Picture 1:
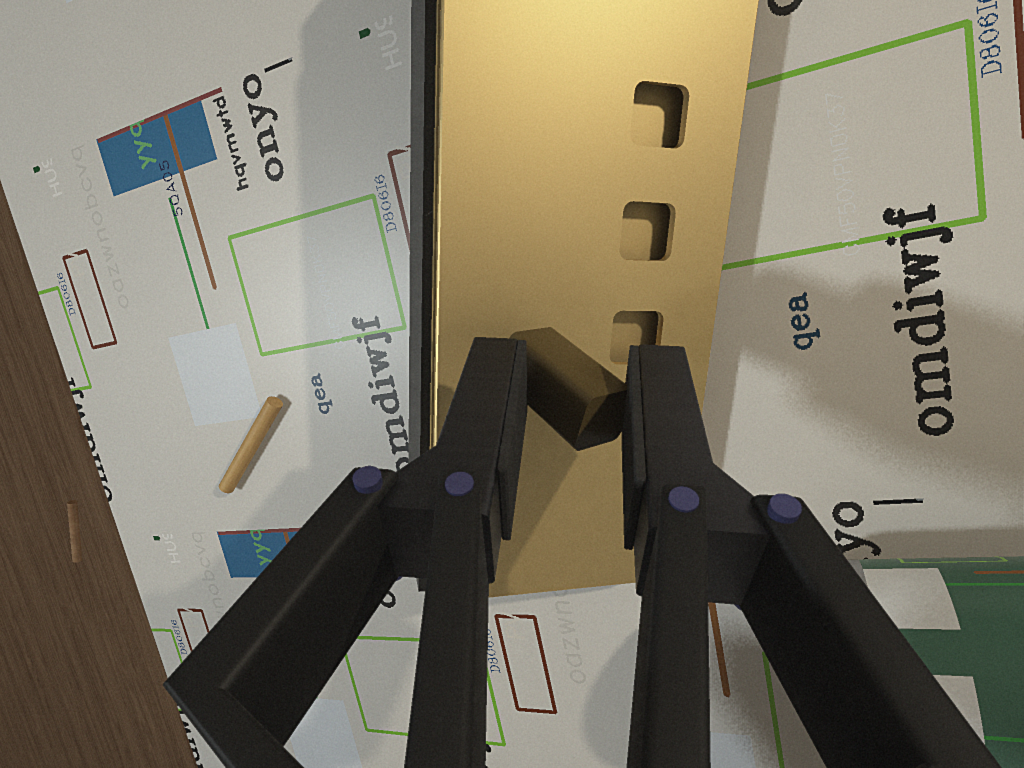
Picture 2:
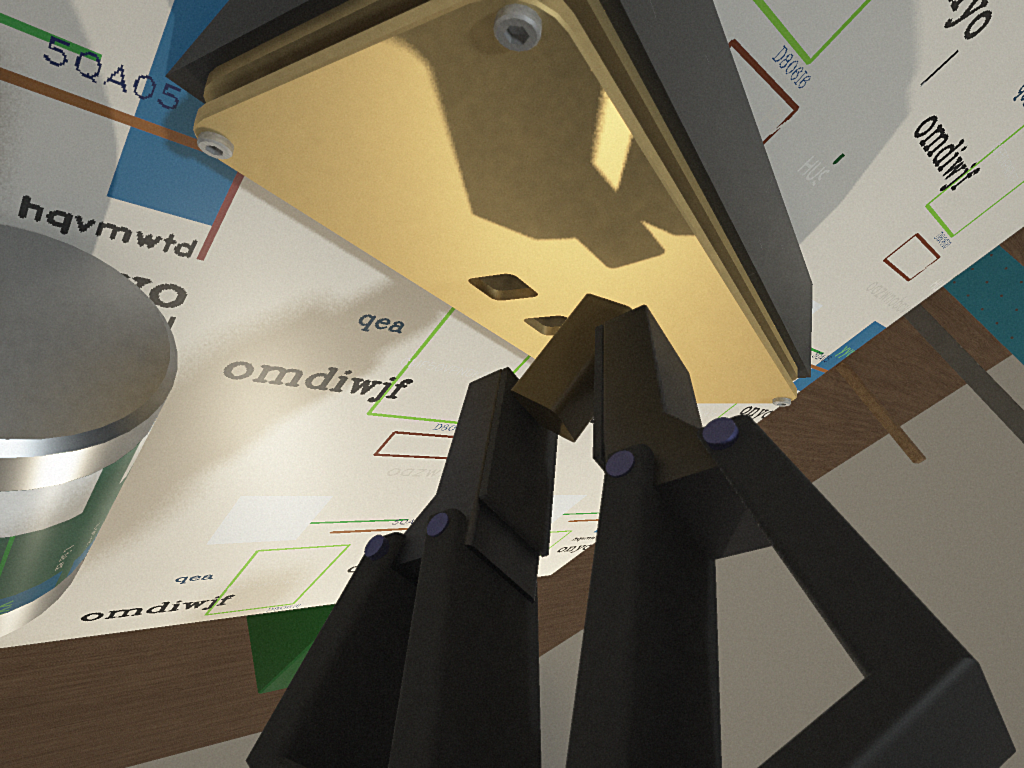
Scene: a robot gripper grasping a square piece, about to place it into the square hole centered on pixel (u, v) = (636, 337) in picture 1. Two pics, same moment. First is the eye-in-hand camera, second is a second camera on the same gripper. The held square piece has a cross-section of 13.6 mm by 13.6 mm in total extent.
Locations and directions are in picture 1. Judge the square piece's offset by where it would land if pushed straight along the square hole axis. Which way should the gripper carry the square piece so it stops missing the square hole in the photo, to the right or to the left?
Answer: It should carry it to the right.

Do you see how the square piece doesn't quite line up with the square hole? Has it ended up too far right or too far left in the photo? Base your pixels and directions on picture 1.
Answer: It's ended up too far left.

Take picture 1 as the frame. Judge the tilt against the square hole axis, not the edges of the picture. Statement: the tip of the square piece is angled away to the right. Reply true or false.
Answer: false

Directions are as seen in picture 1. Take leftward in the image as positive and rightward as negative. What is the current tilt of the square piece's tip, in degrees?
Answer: 21°

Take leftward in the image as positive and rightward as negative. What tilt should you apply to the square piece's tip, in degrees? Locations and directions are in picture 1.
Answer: -21°

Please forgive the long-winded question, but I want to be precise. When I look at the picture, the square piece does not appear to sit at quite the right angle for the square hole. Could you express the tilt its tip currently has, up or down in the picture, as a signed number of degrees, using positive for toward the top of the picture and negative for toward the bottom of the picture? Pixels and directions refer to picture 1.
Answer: +19°
